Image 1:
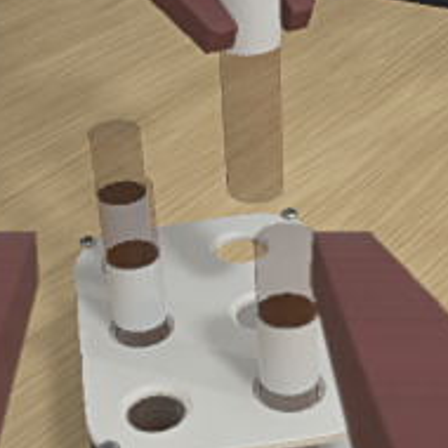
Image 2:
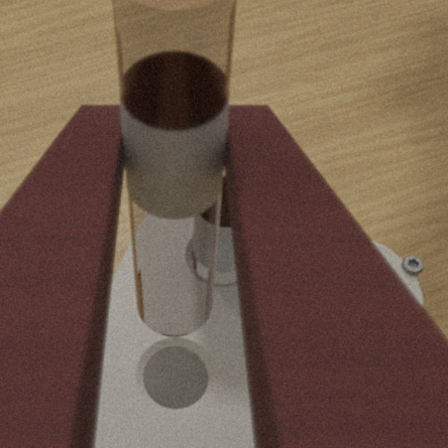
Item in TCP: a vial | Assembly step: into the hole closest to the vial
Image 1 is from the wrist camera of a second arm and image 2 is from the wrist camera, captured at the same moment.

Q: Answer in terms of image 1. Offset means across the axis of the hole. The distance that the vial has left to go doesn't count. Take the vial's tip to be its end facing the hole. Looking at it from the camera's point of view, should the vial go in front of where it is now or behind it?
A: front

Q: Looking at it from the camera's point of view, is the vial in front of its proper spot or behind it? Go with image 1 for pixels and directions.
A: behind
